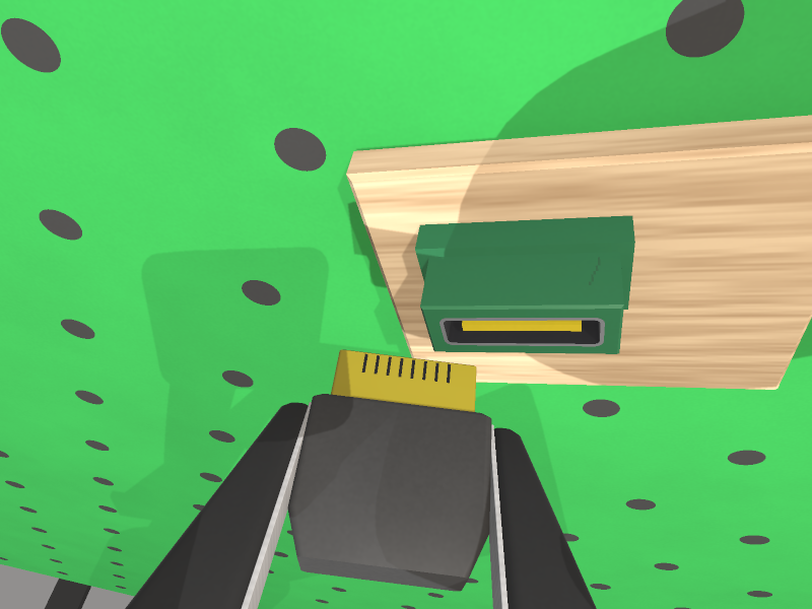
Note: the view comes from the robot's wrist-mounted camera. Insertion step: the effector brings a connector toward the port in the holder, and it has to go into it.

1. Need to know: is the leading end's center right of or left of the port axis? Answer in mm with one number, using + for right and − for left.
-17
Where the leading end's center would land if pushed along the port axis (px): (409, 353)
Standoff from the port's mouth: 2 mm
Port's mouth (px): (520, 332)
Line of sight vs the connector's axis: 58°
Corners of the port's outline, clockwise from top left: (442, 320), (600, 320), (599, 344), (448, 342)
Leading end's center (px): (407, 365)

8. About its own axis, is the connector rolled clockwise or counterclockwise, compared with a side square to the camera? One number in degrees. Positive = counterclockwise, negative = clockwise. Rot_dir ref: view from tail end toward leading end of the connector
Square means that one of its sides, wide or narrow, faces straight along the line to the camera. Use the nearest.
0
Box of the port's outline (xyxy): [442, 320, 600, 344]

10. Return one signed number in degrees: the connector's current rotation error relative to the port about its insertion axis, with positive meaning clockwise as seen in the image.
16

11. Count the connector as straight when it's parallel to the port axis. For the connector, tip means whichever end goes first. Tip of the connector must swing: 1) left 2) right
2

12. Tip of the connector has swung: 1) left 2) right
1

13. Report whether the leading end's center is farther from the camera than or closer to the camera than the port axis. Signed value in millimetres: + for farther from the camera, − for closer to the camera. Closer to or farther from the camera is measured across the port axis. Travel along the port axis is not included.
10

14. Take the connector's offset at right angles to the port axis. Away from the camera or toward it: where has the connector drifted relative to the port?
Away from it
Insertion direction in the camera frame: [0.16, -0.78, 0.61]
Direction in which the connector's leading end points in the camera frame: [0.10, -0.79, 0.60]
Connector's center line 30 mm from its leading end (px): (384, 550)
